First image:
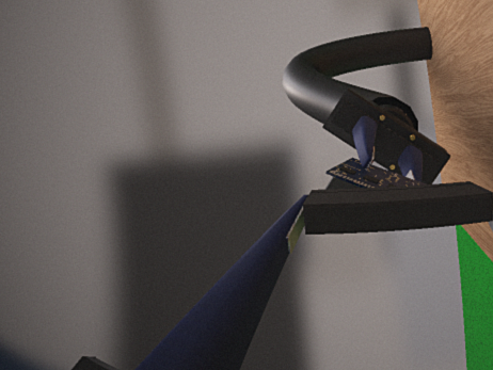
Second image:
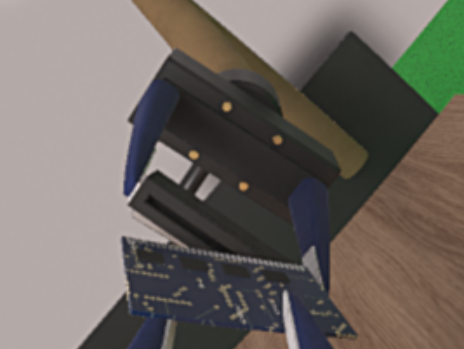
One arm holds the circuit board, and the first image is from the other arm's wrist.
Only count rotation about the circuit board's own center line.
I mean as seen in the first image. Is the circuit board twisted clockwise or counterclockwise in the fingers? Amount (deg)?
17° counterclockwise
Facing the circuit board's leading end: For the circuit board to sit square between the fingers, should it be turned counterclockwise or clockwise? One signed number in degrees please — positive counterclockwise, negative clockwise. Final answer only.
-17
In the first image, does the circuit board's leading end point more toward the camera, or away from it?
toward
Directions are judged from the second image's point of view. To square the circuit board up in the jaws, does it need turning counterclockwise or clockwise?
counterclockwise
